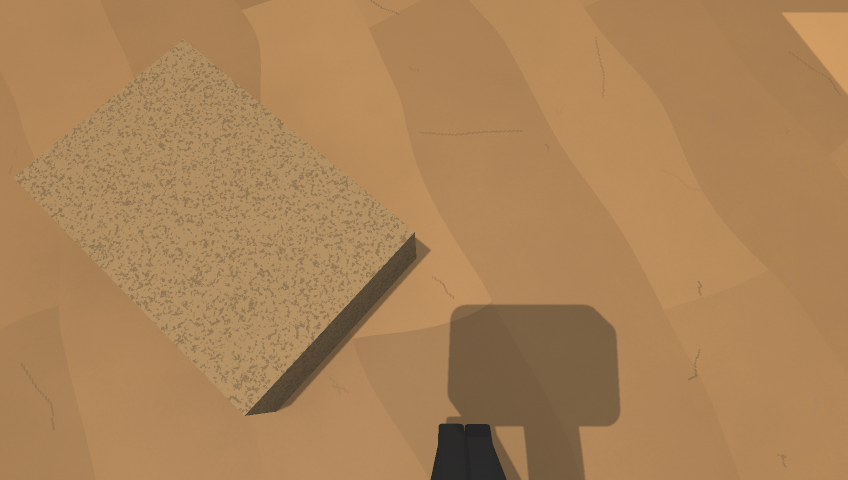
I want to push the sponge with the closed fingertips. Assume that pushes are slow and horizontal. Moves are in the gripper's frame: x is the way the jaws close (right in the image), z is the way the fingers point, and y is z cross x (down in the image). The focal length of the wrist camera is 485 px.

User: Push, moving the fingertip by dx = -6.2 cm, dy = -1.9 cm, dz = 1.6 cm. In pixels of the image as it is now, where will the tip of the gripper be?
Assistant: [242, 336]

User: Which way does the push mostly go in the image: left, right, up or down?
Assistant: left

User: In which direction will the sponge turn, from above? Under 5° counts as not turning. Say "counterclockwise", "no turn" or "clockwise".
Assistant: clockwise

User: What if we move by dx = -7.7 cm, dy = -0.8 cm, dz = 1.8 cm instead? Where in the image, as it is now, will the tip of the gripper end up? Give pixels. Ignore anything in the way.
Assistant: [198, 362]

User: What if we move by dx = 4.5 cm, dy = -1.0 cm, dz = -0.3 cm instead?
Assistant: [646, 417]

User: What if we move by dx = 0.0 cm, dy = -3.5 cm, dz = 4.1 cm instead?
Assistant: [459, 249]
